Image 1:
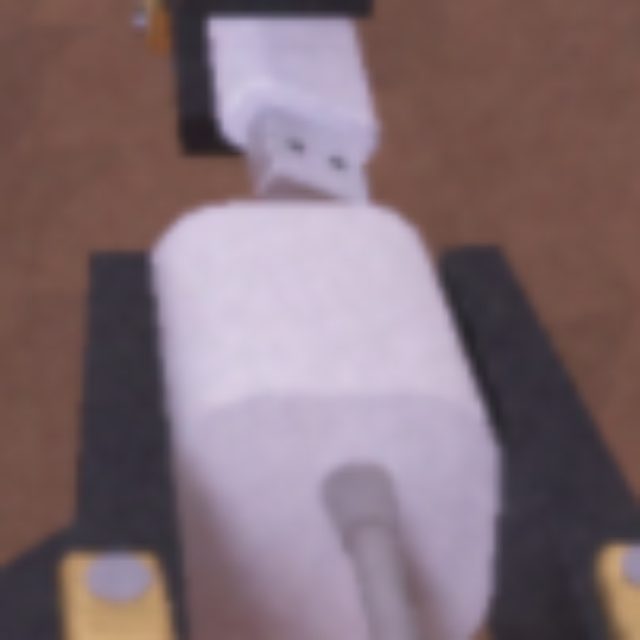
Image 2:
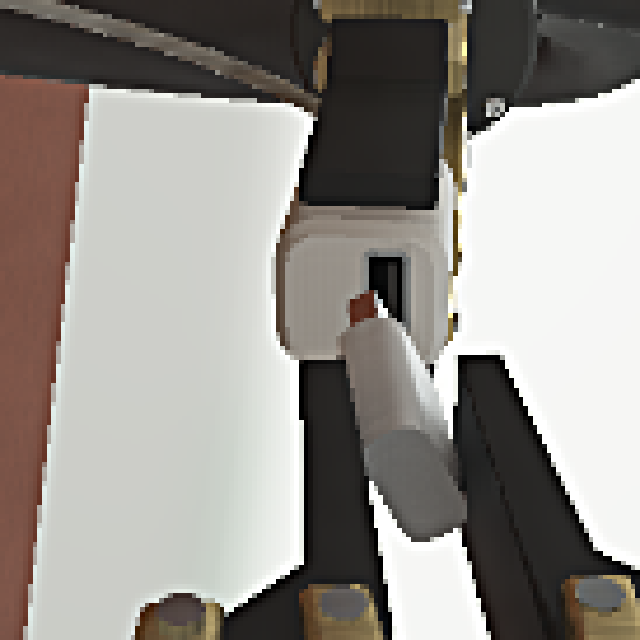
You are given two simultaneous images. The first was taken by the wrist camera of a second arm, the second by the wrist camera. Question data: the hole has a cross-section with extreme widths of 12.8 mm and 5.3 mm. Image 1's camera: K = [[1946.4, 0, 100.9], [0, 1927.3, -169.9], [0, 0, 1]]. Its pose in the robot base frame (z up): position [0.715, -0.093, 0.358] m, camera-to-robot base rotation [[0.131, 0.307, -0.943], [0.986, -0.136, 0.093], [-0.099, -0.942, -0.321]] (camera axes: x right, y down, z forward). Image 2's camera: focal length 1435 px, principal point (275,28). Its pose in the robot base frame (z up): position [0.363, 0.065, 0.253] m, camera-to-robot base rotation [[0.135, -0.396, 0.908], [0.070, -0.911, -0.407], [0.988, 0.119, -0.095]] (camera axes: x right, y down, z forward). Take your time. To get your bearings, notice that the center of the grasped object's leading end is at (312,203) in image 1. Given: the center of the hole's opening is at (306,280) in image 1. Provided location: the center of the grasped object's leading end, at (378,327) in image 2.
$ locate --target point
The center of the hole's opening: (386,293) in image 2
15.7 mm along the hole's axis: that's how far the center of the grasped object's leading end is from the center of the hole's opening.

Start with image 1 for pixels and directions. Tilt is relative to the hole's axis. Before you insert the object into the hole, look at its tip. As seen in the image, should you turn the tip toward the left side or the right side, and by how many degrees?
The right side, 3 degrees
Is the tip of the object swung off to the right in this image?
No.
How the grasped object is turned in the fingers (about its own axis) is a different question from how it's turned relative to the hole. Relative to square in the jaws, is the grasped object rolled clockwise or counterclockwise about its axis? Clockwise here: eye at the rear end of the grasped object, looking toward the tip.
counterclockwise
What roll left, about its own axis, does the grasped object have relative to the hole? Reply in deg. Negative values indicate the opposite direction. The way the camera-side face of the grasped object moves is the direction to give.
-27
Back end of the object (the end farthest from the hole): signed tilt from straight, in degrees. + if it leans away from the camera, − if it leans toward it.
-11°
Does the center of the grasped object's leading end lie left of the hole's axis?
no
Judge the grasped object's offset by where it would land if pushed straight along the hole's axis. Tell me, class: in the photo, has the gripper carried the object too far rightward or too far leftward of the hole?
It has carried it too far rightward.
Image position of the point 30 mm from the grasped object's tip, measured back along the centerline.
(284,41)
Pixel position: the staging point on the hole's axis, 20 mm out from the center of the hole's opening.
(282,184)
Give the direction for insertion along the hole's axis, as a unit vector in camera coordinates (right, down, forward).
[0.03, 0.30, -0.95]
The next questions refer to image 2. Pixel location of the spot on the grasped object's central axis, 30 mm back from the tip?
(405,445)
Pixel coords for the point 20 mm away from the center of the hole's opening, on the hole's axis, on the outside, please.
(376,359)
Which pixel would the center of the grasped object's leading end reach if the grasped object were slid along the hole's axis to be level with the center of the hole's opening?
(386,277)
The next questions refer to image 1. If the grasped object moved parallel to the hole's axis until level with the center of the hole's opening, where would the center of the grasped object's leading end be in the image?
(333,280)
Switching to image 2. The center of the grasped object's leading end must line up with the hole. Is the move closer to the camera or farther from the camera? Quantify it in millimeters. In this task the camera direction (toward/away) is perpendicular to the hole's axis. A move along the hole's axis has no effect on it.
farther, 2.7 mm
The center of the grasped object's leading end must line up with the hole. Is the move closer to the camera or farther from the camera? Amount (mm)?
farther, 2.7 mm
